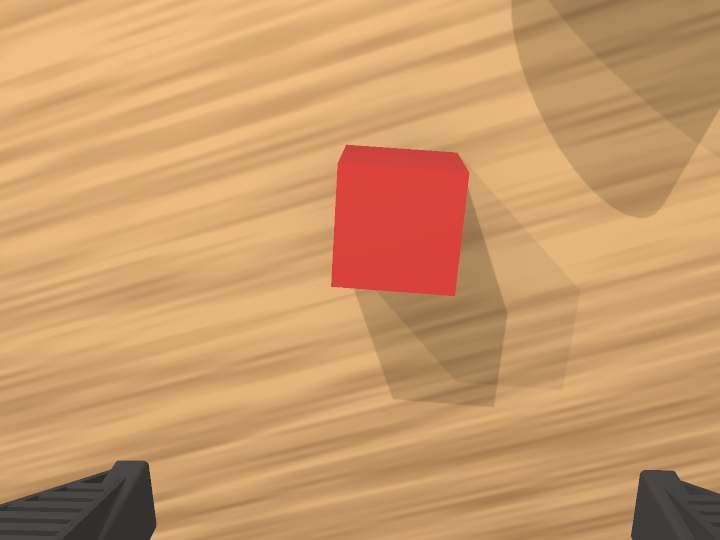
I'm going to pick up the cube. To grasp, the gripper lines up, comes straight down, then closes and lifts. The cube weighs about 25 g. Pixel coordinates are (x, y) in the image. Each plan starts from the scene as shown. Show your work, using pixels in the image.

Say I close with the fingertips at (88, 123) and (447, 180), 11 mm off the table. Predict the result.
Way in: a finger hits the cube at (451, 227).
Answer: A finger hits the cube on the way in.

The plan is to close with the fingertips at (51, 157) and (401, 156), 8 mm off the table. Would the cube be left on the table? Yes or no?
Way in: a finger hits the cube at (405, 203).
Answer: Yes

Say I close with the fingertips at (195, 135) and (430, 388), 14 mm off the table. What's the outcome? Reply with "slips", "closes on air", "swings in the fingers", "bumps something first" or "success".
Way in: clear.
The fingers overlap it by 16 mm from their tips.
They meet a corner or a slope.
That's too steep for friction to hold.
Answer: slips

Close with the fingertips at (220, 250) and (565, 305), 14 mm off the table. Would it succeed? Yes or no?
Way in: clear.
The fingers overlap it by 16 mm from their tips.
Width at the pads: 29 mm
Once gripped, the pads press on it head-on.
Weight: about 25 g
Center of mass: (397, 216), 14 mm horizontally from the middle of where it's gripped
The pads can hold that.
Answer: Yes

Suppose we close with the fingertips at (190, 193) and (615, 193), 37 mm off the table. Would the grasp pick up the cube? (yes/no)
Way in: clear.
Between the pads: nothing. They close 7 mm short of it.
Answer: no
